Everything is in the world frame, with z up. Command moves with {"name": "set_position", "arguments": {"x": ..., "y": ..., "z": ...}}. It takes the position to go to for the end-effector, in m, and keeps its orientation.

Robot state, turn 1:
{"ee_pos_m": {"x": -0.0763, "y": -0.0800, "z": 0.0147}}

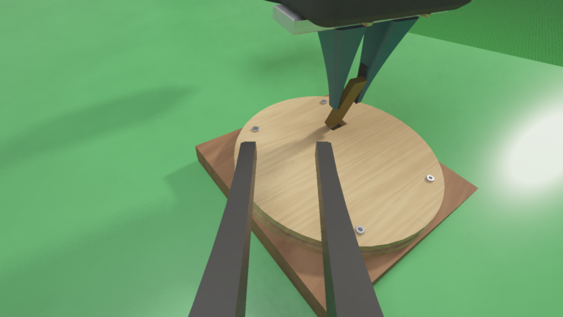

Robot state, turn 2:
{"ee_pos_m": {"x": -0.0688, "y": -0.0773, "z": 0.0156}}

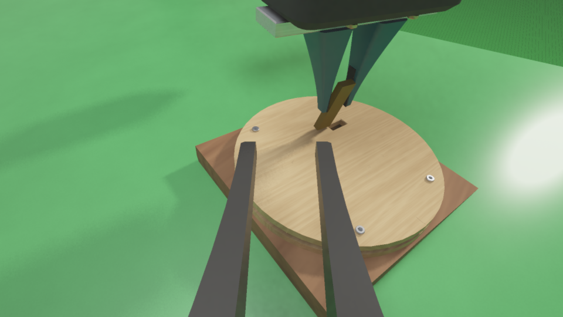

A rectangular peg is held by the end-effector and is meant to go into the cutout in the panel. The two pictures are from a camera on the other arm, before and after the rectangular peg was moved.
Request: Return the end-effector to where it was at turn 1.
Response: {"name": "set_position", "arguments": {"x": -0.0763, "y": -0.0800, "z": 0.0147}}
